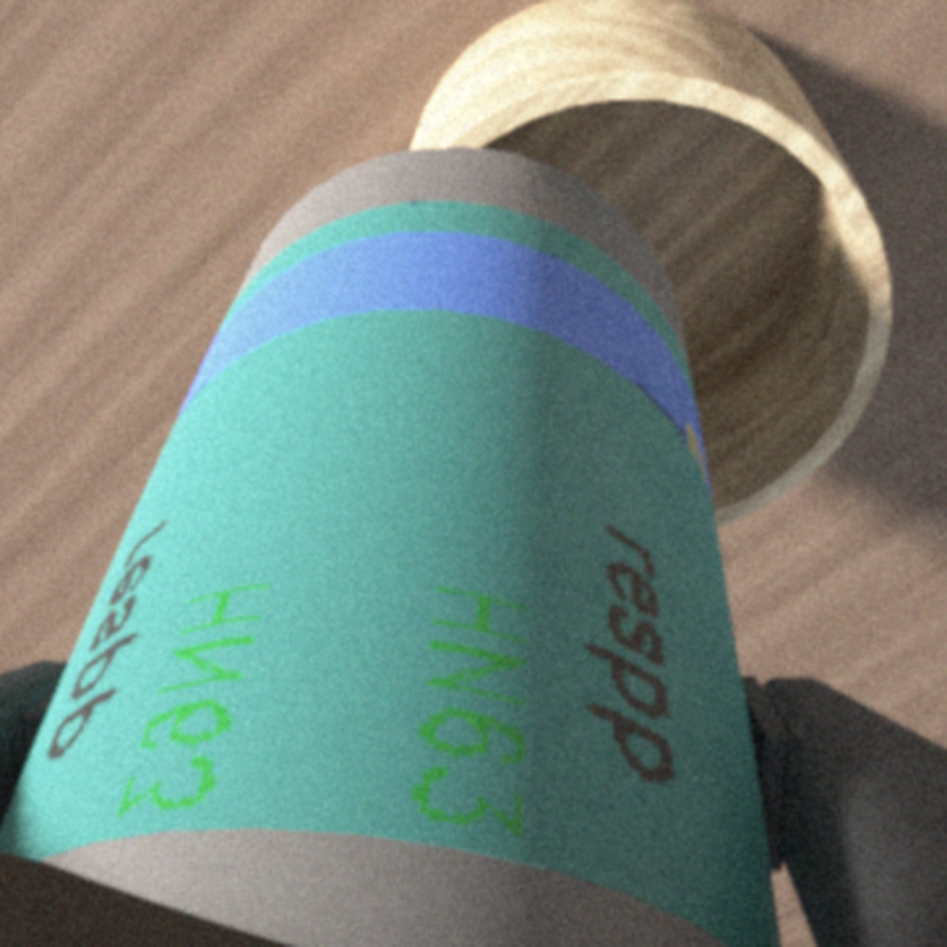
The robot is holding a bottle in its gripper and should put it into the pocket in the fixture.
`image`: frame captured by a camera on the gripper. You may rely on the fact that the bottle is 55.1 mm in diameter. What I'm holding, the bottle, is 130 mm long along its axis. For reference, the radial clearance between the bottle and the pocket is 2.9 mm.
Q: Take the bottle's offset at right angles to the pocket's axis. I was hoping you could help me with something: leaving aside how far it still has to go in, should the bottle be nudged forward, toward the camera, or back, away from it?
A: forward
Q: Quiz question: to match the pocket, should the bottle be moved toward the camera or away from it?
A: Toward it
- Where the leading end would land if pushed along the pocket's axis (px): (460, 339)
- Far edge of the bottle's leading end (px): (459, 511)
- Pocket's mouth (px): (631, 332)
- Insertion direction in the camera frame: [0.01, -0.46, 0.89]
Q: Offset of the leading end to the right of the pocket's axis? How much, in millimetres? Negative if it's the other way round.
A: -21
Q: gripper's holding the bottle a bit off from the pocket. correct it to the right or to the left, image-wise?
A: to the right
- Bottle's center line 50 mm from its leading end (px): (421, 627)
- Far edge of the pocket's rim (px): (615, 527)
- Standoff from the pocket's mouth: 3 mm
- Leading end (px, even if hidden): (459, 349)
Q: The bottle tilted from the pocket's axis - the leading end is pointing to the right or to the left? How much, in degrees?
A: Left, 1°
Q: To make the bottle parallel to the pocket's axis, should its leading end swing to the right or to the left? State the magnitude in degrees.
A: Right, 1°
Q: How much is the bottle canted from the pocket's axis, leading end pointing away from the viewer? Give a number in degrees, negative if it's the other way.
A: -1
